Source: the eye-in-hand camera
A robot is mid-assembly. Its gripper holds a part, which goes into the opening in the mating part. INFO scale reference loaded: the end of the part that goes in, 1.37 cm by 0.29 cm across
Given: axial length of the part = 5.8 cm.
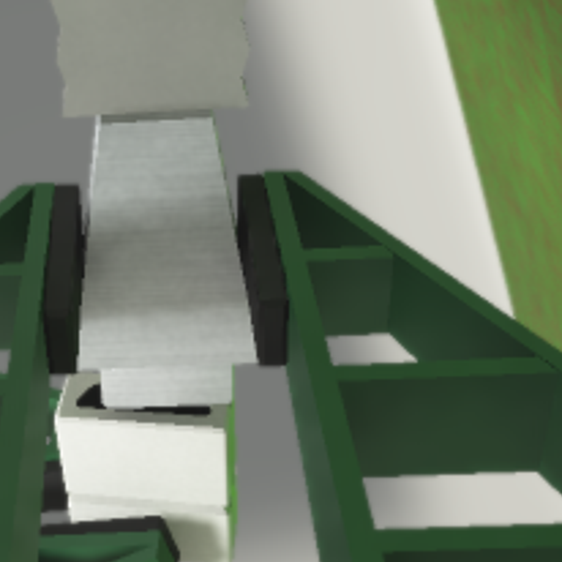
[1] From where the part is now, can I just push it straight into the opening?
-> Not yet. Swing the part's rear end 4.0° to the near side, pivoting on its tip. Turn it 9.9° clockwise, as seen from its rear end. Shift the part 2.5 mm left and 1.5 mm to the far side. Then guide it straight in.
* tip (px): [168, 397]
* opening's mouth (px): [144, 399]
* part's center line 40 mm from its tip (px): [151, 41]
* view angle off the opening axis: 45.7°
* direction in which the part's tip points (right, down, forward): [0.08, 0.82, 0.56]
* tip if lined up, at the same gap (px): [143, 389]
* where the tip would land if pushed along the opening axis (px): [168, 407]
